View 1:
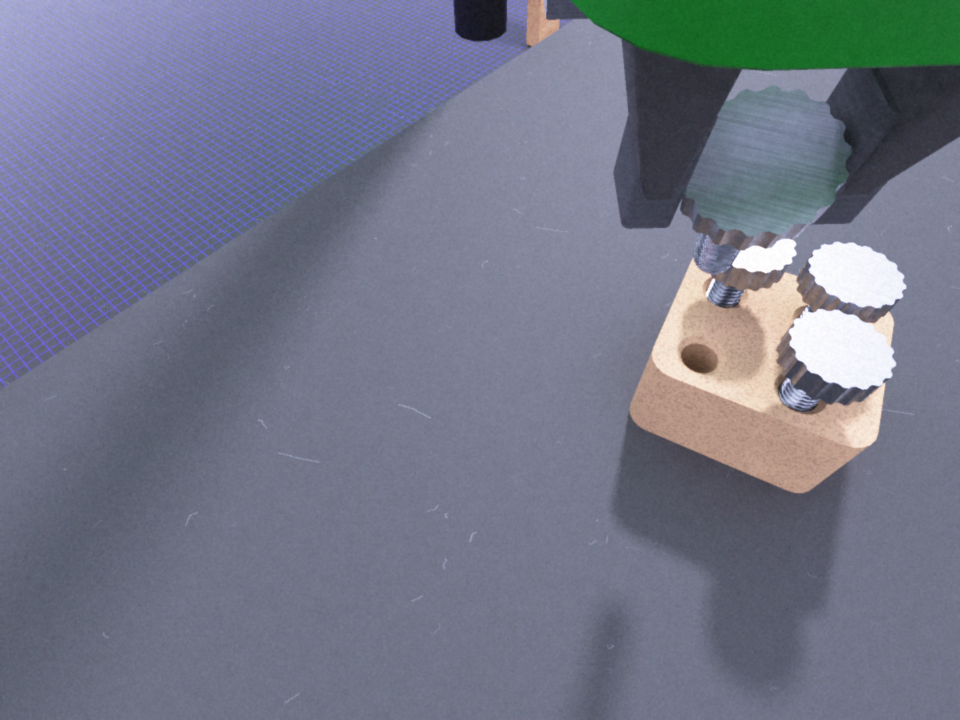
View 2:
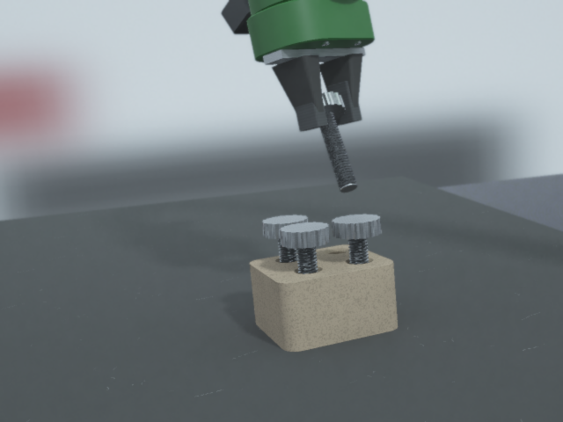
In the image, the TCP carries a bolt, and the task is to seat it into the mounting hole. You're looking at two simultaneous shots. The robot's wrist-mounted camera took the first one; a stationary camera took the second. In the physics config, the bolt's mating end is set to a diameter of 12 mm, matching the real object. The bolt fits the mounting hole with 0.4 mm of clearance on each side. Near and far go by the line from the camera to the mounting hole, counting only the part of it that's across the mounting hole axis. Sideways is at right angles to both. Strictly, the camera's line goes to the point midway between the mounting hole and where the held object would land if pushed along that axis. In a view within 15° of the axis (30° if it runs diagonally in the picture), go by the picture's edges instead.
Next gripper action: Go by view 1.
Tilt the bolt's top 31.9° to the far side, pivoting on its tip. Shift the bolt 10.2 mm right and 4.0 mm to the near side. Then guide it straight in.
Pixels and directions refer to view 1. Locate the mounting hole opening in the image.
(701, 354)
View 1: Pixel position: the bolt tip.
(713, 255)
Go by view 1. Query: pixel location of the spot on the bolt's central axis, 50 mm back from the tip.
(747, 189)
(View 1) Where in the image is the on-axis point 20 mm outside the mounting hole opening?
(720, 319)
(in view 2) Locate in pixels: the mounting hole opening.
(336, 250)
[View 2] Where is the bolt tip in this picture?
(348, 188)
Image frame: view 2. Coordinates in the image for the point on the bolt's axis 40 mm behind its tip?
(331, 134)
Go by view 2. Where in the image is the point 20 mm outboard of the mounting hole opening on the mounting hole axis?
(334, 220)
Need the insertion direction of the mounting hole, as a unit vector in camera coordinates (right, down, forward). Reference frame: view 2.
[0.09, 0.98, 0.16]
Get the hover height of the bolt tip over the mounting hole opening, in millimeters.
39.7 mm
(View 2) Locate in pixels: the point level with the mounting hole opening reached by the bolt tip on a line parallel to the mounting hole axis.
(353, 249)
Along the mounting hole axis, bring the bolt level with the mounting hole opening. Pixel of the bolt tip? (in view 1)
(677, 335)
